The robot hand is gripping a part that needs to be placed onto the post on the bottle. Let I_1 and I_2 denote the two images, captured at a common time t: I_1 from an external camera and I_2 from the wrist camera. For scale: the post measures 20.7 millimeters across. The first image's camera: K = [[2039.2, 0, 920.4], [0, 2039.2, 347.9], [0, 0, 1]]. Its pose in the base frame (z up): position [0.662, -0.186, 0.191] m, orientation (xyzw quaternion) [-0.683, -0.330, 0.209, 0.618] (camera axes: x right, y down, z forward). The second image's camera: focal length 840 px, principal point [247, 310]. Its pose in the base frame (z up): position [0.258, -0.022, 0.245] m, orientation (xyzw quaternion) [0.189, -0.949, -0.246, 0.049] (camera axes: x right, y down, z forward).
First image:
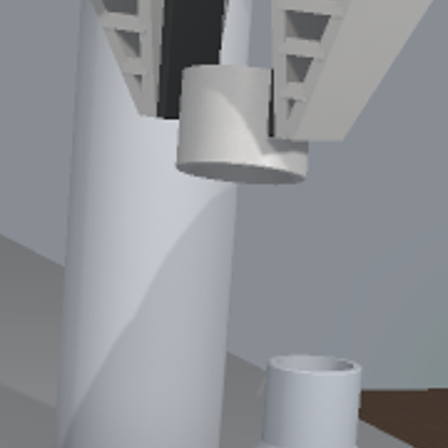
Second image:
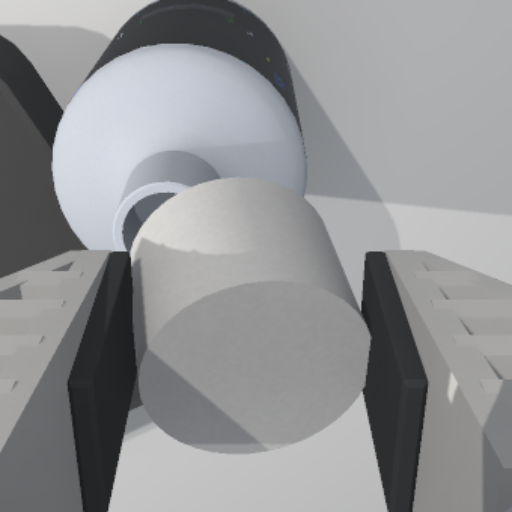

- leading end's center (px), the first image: [241, 174]
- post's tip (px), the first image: [315, 363]
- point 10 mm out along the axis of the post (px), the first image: [318, 320]
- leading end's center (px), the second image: [230, 264]
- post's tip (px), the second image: [168, 235]
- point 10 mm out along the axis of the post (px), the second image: [163, 258]
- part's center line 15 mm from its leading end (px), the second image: [248, 338]
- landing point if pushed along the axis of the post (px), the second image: [234, 161]
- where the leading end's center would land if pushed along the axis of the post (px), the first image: [227, 360]

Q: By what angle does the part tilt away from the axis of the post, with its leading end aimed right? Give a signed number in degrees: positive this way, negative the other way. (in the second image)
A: -11

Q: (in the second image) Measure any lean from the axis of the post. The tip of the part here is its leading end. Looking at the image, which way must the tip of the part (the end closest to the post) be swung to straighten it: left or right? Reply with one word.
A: right

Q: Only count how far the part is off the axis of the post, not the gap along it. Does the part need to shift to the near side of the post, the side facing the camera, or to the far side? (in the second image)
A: far

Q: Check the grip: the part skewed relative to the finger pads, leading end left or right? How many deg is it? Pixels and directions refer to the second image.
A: 9° left

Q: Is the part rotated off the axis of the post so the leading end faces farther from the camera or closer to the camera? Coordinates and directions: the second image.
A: closer

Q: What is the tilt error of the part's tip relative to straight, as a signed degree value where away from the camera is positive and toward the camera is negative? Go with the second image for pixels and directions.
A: -10°
